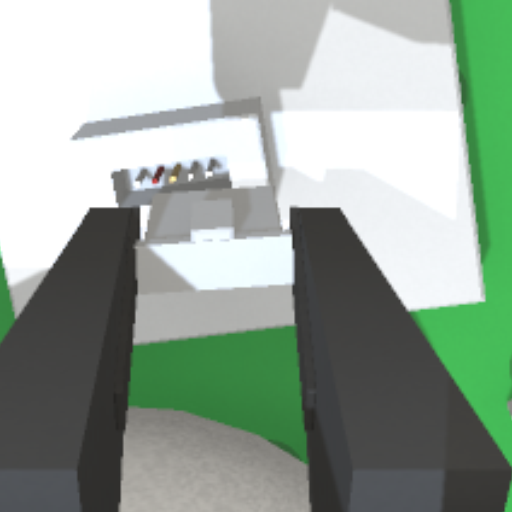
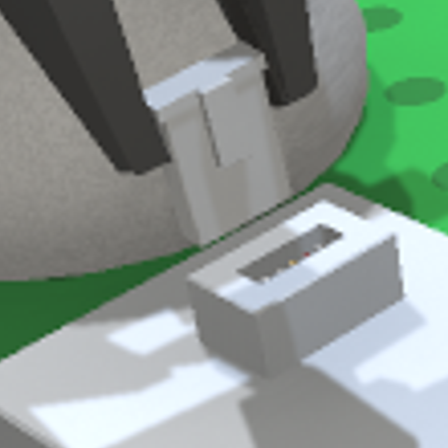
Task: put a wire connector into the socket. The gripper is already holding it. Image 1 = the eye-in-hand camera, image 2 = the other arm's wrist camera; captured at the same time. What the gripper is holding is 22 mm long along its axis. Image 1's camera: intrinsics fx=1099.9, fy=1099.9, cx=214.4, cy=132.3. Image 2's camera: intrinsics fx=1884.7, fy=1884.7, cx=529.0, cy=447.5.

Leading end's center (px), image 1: (214, 207)
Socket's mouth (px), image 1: (171, 182)
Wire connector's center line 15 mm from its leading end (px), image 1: (214, 245)
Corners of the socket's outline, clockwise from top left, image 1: (110, 171), (226, 154), (233, 193), (117, 209)
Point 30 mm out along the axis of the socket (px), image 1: (139, 258)
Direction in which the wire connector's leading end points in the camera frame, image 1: [0.00, -0.22, 0.98]
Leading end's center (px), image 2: (238, 216)
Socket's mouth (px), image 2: (291, 253)
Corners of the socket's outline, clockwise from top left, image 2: (234, 271), (320, 223), (346, 235), (260, 284)
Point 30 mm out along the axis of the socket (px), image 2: (256, 56)
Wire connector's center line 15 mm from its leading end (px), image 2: (212, 121)
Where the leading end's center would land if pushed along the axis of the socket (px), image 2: (248, 268)
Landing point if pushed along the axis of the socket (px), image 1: (219, 189)
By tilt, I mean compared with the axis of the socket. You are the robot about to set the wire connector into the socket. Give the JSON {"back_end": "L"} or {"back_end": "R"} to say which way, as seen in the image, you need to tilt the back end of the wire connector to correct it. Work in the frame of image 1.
{"back_end": "L"}
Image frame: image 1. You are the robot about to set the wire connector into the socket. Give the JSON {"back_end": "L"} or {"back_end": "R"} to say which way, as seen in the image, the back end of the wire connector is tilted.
{"back_end": "R"}
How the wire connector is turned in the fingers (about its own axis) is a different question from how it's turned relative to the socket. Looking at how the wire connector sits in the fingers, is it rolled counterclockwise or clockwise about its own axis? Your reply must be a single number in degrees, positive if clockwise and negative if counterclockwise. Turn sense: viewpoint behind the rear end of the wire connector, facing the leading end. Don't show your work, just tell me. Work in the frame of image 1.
-4
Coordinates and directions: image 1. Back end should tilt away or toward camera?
away
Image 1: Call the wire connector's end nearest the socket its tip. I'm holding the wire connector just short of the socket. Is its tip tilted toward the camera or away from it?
Away from the camera.
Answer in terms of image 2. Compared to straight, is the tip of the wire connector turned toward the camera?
No
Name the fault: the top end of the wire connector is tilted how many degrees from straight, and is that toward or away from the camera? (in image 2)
3 degrees toward the camera
